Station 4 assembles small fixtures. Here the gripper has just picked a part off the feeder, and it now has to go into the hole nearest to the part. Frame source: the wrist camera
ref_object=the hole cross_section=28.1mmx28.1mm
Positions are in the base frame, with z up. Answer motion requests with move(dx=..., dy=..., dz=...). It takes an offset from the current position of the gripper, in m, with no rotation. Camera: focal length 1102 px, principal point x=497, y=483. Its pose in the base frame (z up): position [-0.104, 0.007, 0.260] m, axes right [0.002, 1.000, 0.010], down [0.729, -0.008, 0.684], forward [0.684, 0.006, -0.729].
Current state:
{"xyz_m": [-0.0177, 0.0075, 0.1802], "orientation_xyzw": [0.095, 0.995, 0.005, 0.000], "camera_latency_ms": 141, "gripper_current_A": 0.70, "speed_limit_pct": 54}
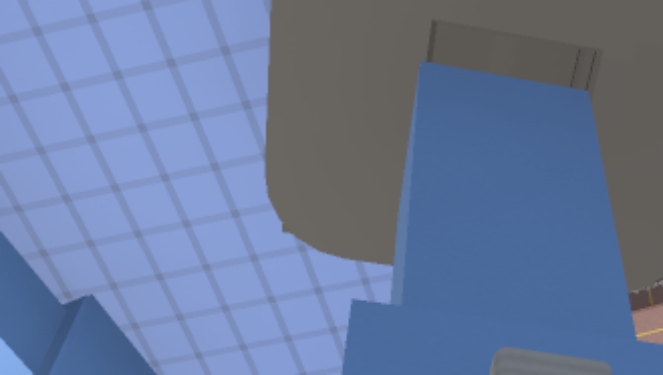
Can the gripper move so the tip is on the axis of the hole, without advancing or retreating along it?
move(dx=0.0011, dy=0.0025, dz=0.0000)
